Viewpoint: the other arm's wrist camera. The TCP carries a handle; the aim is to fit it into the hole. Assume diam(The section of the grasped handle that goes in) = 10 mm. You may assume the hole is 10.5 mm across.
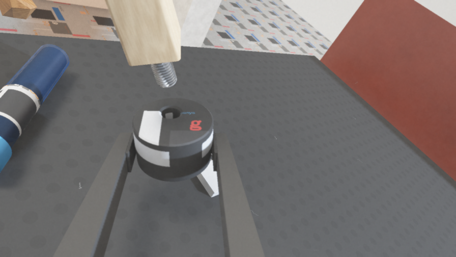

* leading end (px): (167, 80)
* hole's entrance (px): (170, 111)
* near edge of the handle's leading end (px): (168, 88)
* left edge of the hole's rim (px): (160, 112)
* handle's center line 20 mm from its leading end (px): (156, 48)
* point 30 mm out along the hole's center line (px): (168, 60)
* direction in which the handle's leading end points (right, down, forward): [0.06, 0.56, 0.83]
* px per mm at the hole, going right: 1.9

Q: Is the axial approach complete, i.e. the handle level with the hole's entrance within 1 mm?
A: no
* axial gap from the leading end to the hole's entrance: 2.05 cm
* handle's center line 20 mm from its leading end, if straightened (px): (165, 41)
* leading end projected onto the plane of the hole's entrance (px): (168, 115)
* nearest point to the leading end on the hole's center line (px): (169, 77)

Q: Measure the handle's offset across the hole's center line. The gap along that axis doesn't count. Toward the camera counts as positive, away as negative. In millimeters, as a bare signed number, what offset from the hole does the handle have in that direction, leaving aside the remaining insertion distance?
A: 2.8

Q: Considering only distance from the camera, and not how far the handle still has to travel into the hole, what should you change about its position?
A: Move it farther from the camera

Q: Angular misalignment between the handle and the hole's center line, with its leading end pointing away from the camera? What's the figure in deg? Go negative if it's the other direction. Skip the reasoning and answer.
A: 16

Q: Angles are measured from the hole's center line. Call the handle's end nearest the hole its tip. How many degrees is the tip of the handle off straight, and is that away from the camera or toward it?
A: 16°, away from the camera

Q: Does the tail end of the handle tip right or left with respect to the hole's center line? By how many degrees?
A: 11° left

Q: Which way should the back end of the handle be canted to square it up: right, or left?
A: It should be canted right.
